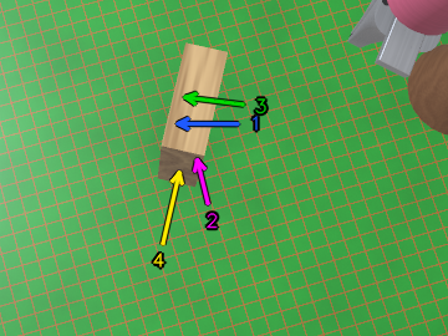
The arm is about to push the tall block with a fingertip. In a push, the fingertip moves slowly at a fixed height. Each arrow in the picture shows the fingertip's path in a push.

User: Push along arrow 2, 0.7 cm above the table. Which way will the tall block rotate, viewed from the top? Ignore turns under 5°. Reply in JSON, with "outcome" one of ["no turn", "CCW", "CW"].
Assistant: {"outcome": "CW"}
